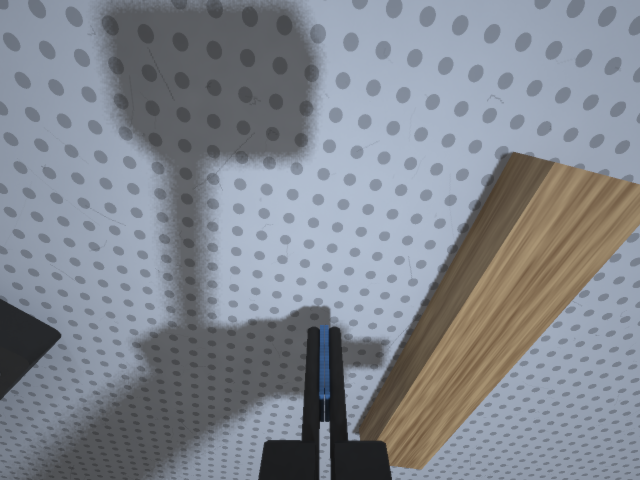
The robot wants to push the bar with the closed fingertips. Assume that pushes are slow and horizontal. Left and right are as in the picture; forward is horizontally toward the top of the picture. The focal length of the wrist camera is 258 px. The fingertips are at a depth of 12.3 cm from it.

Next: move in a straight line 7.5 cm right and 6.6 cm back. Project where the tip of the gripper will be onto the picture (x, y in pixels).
(449, 418)

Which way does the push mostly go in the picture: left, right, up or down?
right

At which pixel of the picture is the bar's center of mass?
(454, 355)

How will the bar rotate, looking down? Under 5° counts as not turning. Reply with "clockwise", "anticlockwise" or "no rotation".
anticlockwise

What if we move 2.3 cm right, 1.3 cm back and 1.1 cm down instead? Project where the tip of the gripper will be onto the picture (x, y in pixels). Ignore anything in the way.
(366, 338)

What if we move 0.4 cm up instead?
(324, 344)

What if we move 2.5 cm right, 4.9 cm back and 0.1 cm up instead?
(368, 402)
